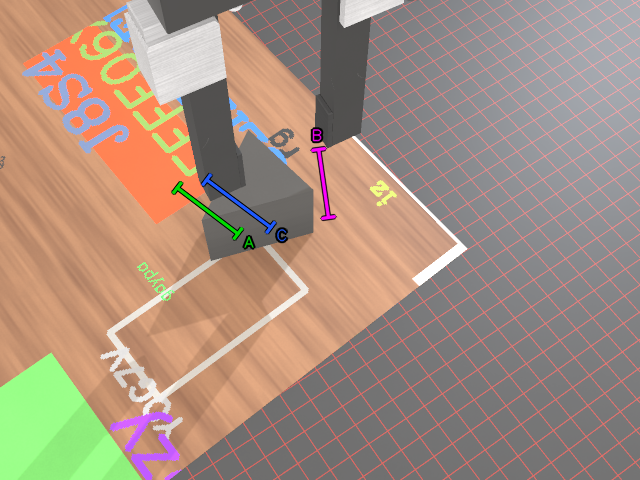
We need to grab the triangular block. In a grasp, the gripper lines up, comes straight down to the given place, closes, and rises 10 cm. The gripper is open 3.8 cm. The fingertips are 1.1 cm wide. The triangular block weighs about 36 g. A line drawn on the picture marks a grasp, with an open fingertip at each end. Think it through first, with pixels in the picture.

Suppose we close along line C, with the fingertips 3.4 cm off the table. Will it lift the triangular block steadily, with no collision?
Open fingertips: (206, 179) and (270, 227)
Way in: clear.
The fingers overlap it by 0.6 cm from their tips.
Width at the pads: 2.2 cm
Once gripped, the pads press on it about 25° from head-on.
Weight: about 36 g
Center of mass: (257, 201), 1.1 cm horizontally from the middle of where it's gripped
The pads can hold that.
Answer: Yes.
